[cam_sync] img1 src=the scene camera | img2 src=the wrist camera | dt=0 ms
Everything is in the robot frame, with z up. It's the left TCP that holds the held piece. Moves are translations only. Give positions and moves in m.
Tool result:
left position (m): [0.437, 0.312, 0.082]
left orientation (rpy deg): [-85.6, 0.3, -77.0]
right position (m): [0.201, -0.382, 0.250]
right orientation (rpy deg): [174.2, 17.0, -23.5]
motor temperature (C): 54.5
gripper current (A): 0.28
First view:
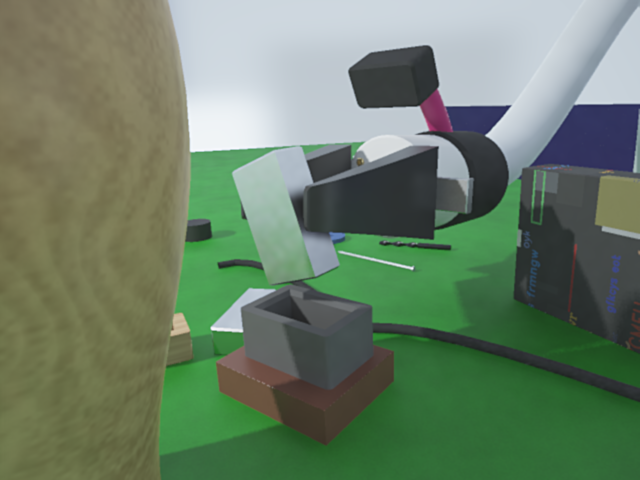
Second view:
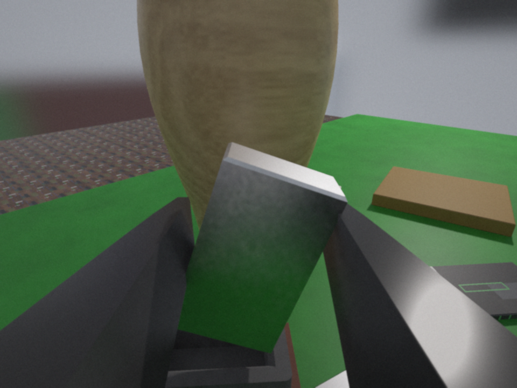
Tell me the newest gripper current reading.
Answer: 0.28 A
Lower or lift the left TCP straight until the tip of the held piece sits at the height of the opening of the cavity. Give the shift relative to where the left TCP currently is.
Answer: [0.000, 0.000, -0.012]
